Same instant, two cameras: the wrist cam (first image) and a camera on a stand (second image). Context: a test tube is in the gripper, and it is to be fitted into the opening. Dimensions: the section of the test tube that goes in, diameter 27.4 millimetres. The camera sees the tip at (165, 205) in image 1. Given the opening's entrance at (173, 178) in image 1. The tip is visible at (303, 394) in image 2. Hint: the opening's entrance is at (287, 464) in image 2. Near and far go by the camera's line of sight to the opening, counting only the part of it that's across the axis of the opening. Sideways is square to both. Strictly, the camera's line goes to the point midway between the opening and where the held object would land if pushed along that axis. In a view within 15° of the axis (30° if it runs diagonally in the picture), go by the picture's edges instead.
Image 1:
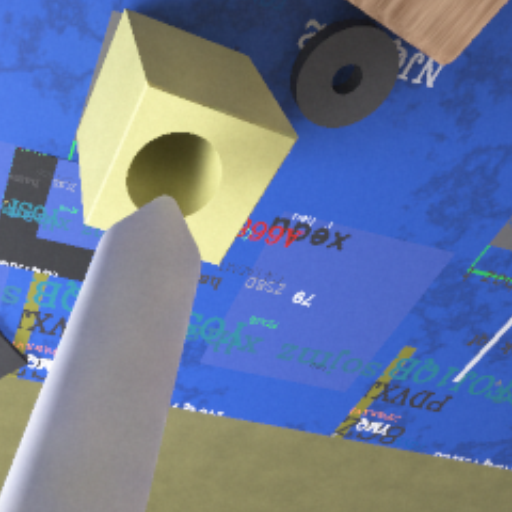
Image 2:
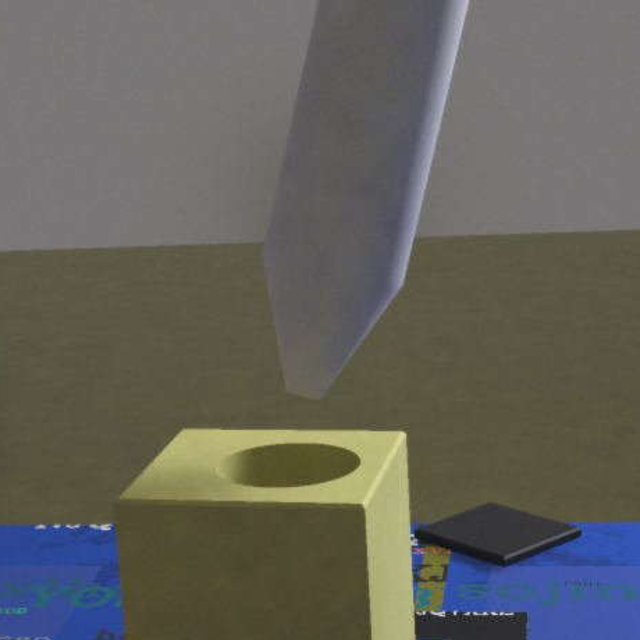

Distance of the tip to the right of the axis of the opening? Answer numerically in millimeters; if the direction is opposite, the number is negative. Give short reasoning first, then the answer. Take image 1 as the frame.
Tip at (165, 205), opening at (173, 178)
Gap along the axis ≈ 13.3 mm
Pushed straight in, it lands at (159, 183)
Its miss has a component of 15.1 px to the left
Scale that way ≈ 3.48 px/mm
Offset = 15.1 / 3.48 = 4.3 mm
Final answer: -4.3
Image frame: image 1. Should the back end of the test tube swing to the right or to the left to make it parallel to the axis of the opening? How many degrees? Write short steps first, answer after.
Tip at (165, 205)
50 mm back along its center line: (127, 326)
If it were straight, that would be at (193, 315)
The difference has a component of 66.5 px to the left
At about 4.33 px/mm, that's 66.5 / 4.33 = 15.4 mm
Its back end leans asin(15.4 / 50) = 18° that way, so its tip points to the right
Final answer: Right, 18°
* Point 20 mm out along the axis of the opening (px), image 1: (183, 212)
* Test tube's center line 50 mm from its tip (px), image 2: (361, 137)
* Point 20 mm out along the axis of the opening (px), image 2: (281, 364)
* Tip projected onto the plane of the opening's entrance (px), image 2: (307, 460)
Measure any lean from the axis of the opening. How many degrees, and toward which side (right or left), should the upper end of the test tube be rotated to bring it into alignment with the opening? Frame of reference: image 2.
16° to the left
